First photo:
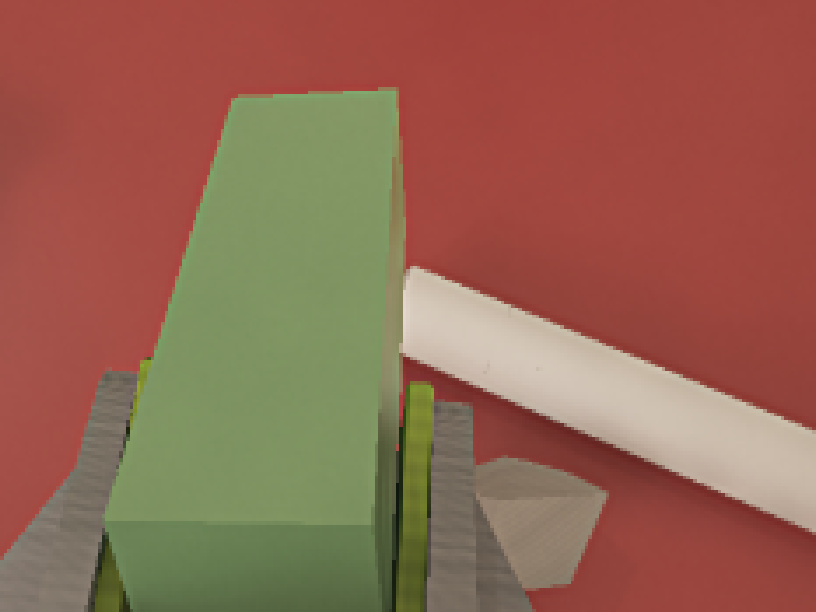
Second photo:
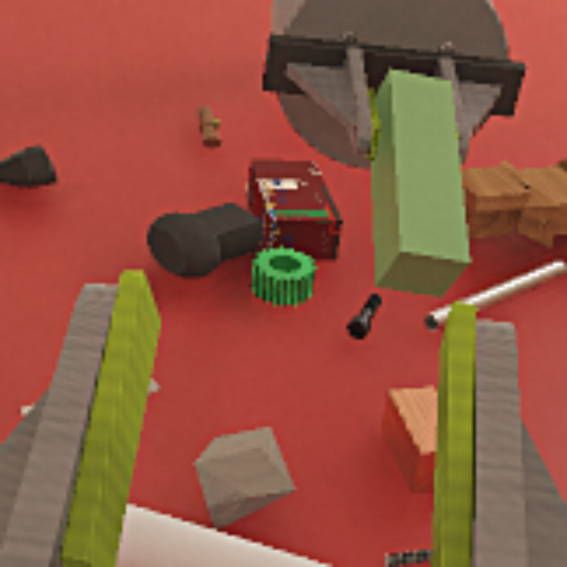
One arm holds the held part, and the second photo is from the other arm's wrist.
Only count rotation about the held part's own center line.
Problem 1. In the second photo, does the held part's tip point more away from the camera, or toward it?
toward
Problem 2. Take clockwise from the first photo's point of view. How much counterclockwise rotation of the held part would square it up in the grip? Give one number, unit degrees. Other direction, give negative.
-8
